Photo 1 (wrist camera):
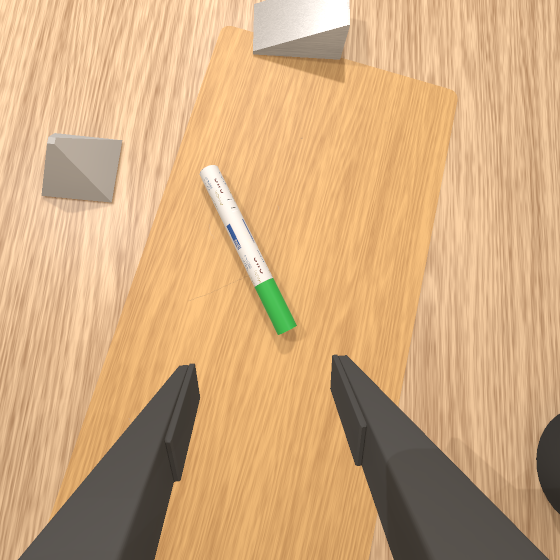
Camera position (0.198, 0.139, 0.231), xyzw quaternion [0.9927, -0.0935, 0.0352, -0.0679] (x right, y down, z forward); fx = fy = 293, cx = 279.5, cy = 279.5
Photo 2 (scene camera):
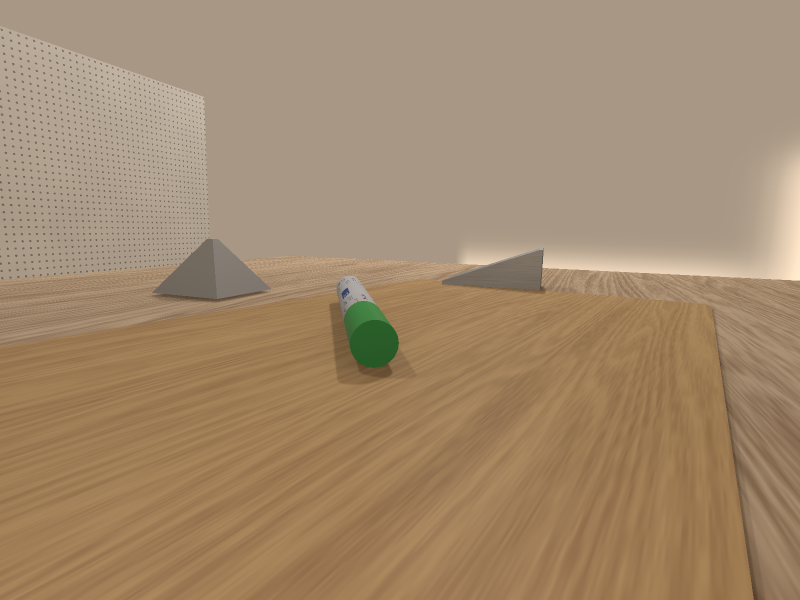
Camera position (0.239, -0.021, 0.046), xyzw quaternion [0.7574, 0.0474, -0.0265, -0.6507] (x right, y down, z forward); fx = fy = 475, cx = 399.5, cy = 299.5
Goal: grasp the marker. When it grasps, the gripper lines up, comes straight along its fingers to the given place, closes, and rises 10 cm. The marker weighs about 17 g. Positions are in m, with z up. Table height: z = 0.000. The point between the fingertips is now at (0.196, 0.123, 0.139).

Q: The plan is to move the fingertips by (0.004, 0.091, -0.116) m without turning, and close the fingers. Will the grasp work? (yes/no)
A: no
